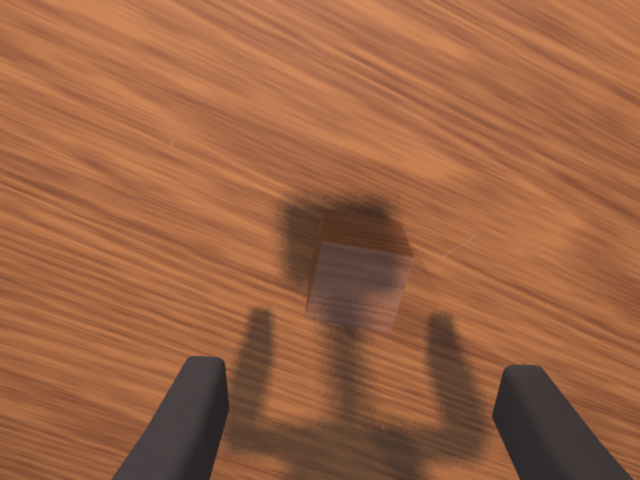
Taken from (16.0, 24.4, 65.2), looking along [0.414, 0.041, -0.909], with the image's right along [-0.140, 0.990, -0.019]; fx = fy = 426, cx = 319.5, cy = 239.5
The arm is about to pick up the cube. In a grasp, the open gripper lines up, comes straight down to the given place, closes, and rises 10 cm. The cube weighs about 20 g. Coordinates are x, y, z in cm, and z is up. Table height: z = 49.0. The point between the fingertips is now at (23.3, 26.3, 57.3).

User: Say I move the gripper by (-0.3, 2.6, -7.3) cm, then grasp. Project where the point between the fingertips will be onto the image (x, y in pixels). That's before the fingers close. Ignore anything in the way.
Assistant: (415, 257)

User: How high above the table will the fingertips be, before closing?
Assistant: 1.0 cm

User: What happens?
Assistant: A finger hits the cube on the way in.

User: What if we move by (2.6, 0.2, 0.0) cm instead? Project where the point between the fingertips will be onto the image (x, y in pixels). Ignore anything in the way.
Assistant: (352, 465)
